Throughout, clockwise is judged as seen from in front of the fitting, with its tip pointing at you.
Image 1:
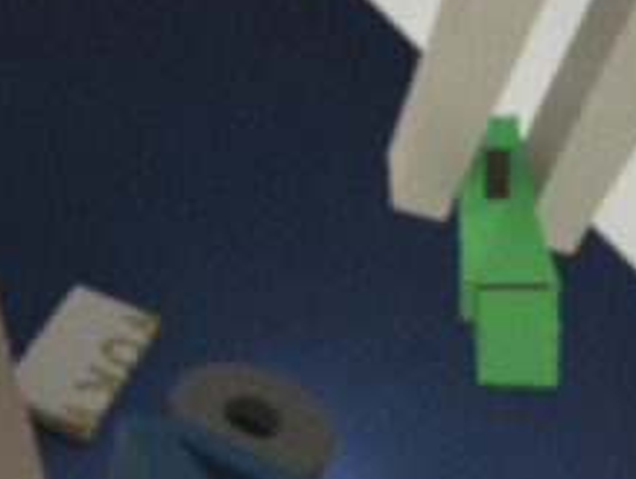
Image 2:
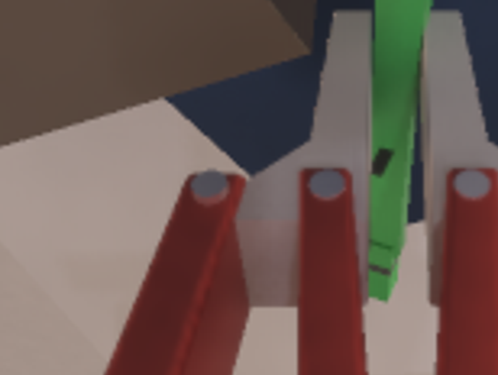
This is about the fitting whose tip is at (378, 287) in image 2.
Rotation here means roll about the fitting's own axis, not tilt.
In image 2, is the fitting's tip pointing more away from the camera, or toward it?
away
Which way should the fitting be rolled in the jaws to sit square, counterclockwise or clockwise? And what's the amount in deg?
clockwise, 19.3 degrees
